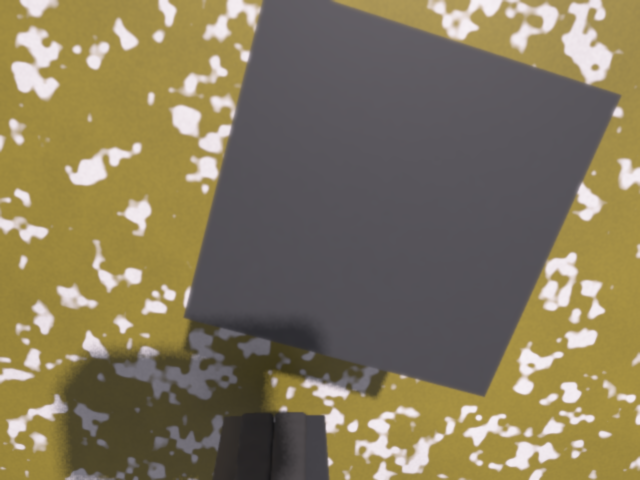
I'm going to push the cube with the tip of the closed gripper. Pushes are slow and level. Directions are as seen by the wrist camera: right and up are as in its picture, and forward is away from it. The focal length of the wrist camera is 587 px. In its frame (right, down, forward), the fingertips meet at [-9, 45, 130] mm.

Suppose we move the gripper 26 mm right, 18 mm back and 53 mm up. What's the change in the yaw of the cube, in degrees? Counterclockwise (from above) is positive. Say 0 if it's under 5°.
25
